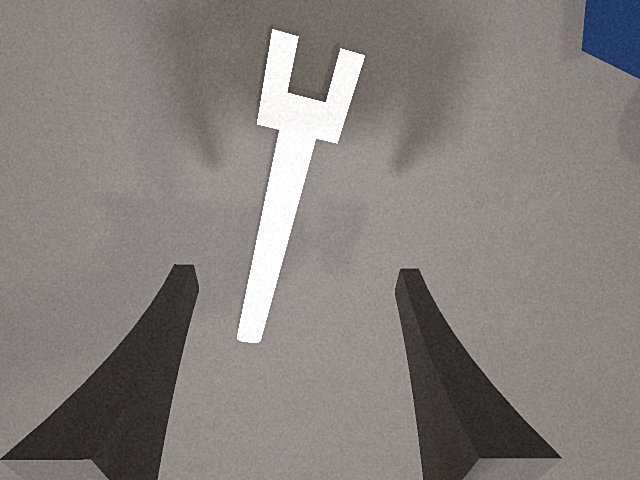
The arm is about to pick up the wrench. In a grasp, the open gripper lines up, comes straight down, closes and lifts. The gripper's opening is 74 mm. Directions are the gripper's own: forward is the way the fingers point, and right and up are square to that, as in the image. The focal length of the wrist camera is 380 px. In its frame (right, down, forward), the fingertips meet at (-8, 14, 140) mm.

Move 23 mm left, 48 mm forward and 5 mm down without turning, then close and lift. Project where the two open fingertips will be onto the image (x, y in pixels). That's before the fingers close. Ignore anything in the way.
(172, 208) and (330, 212)

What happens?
It's held firmly, and lifts cleanly.
